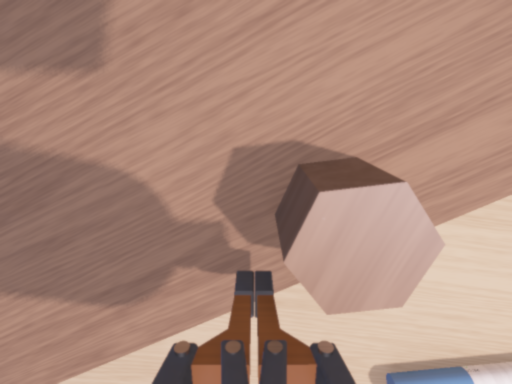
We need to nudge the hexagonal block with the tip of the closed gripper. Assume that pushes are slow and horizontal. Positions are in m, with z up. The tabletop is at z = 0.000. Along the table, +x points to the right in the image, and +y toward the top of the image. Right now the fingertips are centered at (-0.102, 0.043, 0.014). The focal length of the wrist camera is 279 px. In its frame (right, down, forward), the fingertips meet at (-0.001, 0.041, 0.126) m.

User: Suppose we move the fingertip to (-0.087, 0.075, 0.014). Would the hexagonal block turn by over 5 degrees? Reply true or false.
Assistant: true

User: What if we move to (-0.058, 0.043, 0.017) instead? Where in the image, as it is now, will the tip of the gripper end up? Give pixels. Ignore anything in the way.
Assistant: (354, 286)

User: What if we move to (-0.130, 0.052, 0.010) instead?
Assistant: (193, 258)
